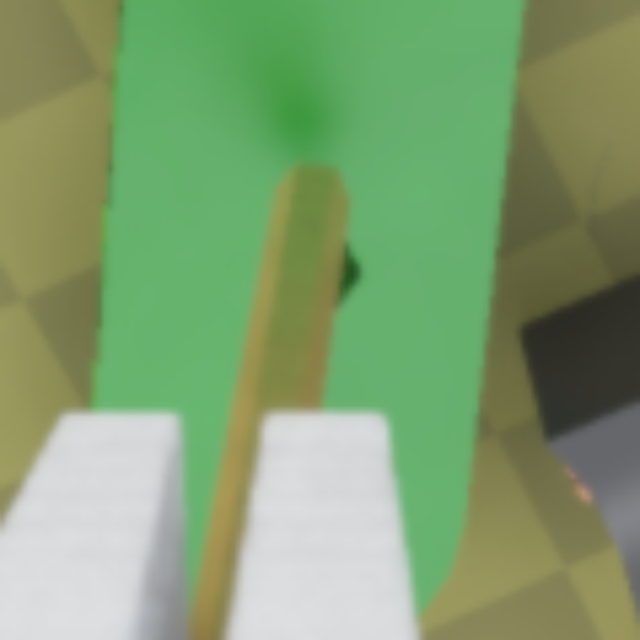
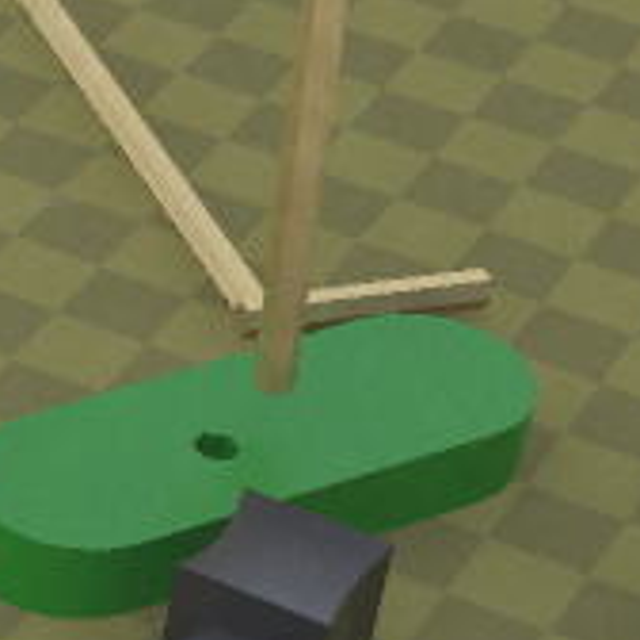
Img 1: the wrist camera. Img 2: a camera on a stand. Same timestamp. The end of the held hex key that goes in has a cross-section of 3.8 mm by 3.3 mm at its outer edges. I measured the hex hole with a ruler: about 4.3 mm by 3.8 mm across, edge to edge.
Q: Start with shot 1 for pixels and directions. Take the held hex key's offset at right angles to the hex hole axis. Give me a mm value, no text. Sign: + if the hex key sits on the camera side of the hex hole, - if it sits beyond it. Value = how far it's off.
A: 6.2
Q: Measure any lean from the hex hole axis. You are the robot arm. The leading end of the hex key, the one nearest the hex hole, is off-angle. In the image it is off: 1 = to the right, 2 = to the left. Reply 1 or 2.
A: 1
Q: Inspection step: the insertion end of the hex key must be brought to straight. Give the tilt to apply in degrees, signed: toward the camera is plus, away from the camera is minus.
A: 2.3°
